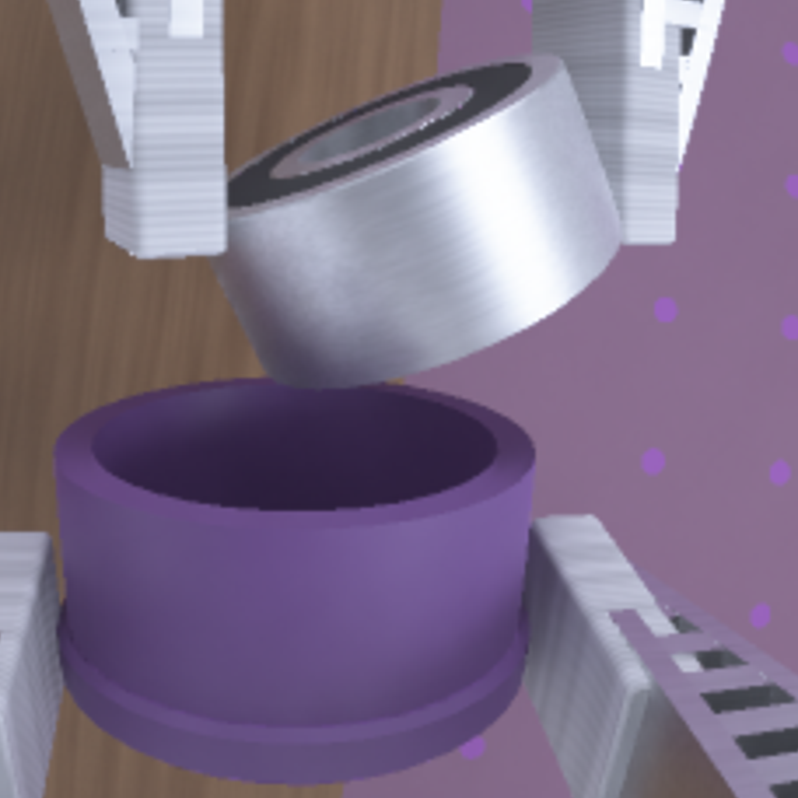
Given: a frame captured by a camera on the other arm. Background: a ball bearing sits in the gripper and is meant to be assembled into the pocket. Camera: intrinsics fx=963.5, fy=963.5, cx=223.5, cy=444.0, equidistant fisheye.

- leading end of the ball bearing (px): [436, 282]
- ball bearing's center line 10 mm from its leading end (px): [402, 203]
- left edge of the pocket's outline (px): [99, 429]
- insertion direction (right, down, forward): [0.02, 0.95, 0.31]
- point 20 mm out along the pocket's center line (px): [294, 253]
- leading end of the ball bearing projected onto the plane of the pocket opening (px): [431, 417]
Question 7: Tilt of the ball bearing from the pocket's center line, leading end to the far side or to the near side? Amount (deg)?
far side, 11 deg
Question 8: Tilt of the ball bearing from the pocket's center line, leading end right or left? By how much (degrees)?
right, 24 deg
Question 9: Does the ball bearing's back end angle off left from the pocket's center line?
yes
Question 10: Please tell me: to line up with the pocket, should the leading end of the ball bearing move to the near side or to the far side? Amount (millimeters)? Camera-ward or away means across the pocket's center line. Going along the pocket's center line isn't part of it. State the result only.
near side, 8.1 mm
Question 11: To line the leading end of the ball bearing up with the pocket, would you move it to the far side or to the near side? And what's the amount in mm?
near side, 8.1 mm
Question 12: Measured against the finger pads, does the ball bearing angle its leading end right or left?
right
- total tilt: 26 deg
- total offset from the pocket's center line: 17.5 mm
